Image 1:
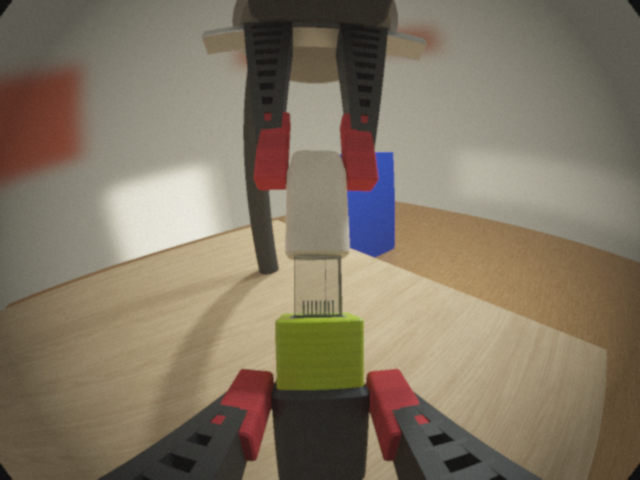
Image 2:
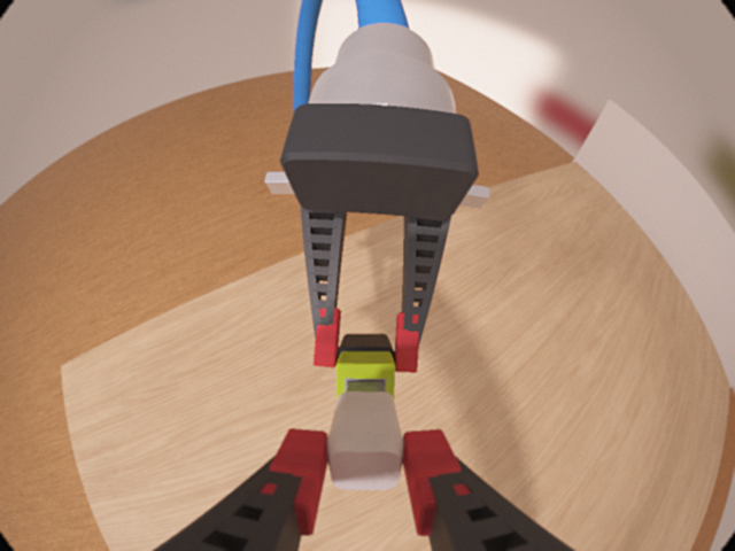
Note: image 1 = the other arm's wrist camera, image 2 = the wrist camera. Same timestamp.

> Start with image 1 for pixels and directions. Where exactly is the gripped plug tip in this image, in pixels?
(317, 315)
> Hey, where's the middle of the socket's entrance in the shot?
(317, 316)
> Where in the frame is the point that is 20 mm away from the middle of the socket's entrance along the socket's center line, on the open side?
(316, 238)
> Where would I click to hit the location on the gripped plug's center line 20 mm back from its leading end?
(316, 238)
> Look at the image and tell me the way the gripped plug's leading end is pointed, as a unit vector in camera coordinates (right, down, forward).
[0.01, 0.98, -0.22]
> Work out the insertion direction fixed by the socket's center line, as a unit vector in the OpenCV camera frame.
[0.01, 0.98, -0.22]
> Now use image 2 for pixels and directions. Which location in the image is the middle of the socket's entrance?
(365, 390)
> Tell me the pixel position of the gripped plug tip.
(365, 390)
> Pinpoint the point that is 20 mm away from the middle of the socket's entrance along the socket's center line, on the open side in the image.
(365, 418)
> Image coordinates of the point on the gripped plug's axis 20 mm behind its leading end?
(365, 418)
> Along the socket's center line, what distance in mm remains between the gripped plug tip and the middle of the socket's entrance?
0.1 mm
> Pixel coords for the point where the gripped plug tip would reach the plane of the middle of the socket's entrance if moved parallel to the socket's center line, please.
(365, 390)
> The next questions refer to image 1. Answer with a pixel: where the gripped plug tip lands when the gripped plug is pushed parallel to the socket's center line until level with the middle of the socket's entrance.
(317, 316)
